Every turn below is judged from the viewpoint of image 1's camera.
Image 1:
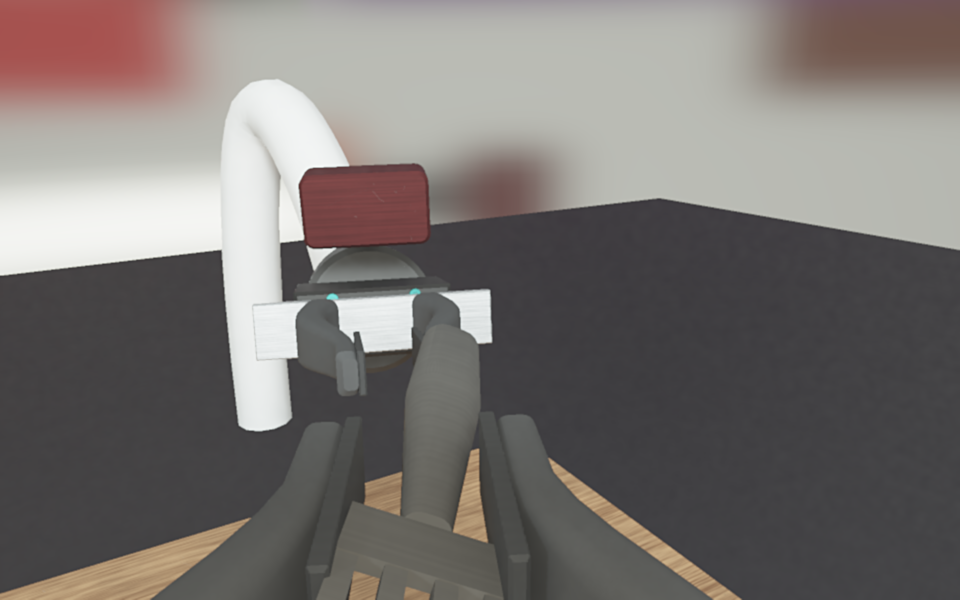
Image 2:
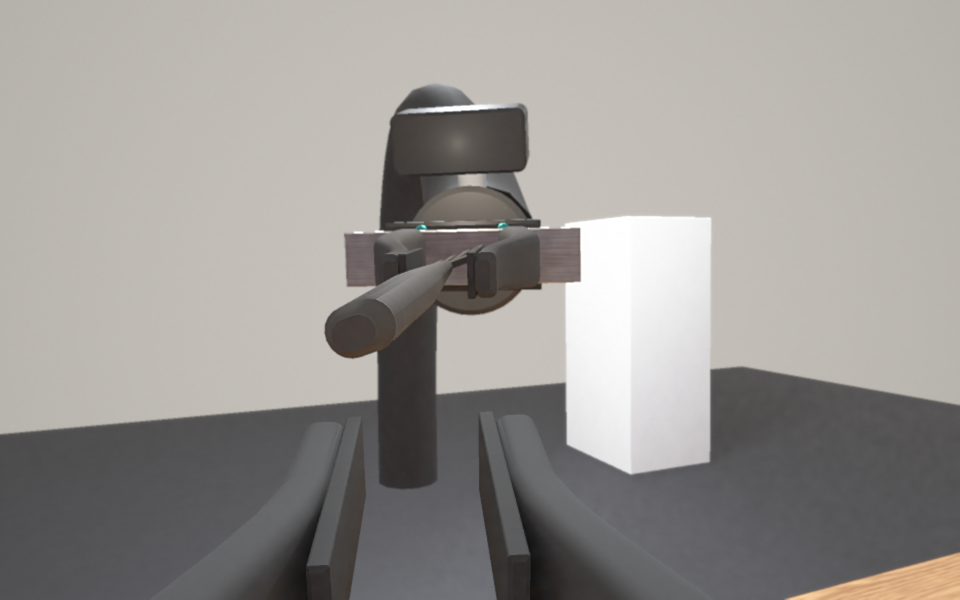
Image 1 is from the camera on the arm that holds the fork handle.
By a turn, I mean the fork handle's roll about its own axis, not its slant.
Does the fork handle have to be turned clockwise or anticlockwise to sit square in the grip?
Anticlockwise
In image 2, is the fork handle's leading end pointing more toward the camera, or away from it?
Toward
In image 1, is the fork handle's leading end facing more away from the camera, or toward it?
Away
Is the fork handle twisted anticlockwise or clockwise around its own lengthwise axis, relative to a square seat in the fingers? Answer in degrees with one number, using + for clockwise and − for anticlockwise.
19
